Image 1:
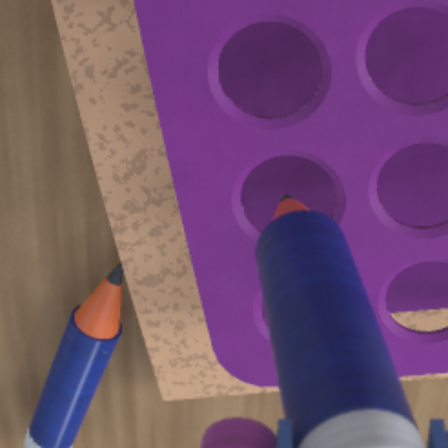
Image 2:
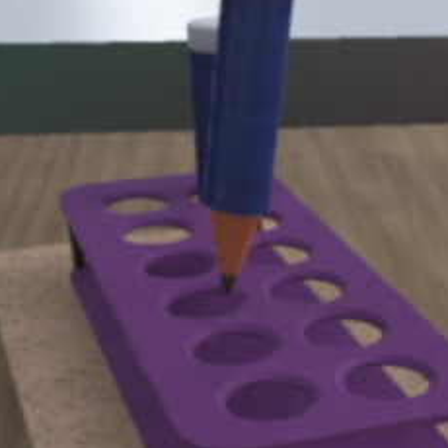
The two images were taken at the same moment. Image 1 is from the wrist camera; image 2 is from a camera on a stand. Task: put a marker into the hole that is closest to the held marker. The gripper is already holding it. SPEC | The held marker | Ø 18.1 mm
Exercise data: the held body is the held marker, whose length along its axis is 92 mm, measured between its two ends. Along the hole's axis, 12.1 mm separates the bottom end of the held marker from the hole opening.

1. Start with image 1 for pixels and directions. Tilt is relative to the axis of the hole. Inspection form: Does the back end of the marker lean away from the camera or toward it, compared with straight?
The back end leans 2° toward the camera.

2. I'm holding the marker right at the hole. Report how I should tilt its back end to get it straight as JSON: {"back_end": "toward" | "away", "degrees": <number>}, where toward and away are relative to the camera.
{"back_end": "away", "degrees": 2}

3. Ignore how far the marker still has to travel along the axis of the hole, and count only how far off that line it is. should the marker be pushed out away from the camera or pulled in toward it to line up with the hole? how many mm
pushed out away from the camera, 7.4 mm

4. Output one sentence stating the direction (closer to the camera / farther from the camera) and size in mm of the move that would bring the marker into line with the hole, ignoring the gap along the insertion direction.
Move it 7.4 mm farther from the camera.
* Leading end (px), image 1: [286, 197]
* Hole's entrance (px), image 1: [288, 202]
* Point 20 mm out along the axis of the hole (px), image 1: [285, 243]
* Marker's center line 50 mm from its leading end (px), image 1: [321, 322]
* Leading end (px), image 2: [227, 293]
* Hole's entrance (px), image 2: [233, 343]
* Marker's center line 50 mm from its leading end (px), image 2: [245, 109]
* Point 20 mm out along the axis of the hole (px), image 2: [229, 276]
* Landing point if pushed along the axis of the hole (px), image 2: [229, 333]
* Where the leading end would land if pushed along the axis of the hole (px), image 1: [288, 174]

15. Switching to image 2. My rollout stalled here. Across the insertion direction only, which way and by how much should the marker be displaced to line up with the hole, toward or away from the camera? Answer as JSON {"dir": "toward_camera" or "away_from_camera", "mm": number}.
{"dir": "toward_camera", "mm": 7.3}

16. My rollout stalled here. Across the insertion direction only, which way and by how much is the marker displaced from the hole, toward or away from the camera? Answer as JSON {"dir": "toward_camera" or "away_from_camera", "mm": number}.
{"dir": "away_from_camera", "mm": 7.3}
